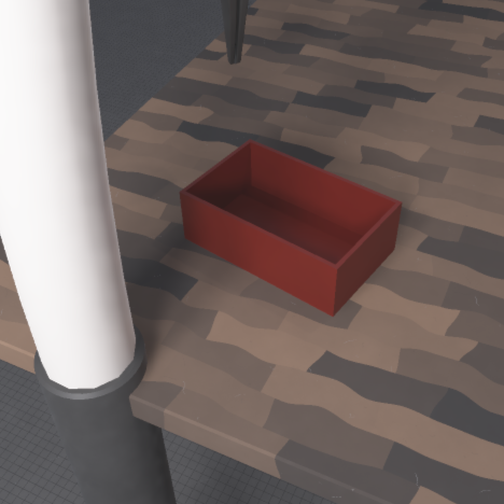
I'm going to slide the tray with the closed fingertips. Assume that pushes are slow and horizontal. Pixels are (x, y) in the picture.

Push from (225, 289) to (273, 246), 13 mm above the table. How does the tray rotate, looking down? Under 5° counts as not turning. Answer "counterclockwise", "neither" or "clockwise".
neither
